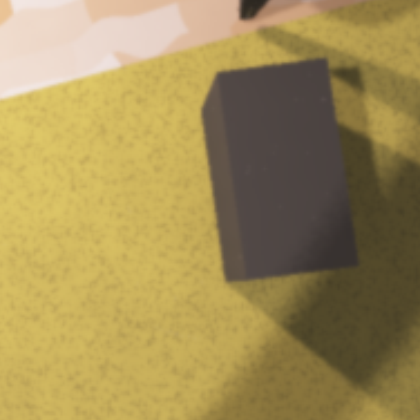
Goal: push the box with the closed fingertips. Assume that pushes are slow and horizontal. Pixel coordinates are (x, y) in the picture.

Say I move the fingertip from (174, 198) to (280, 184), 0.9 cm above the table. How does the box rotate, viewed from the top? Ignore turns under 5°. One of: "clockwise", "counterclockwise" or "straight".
straight

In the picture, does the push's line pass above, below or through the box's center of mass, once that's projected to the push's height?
Through it

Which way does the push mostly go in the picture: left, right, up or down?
right
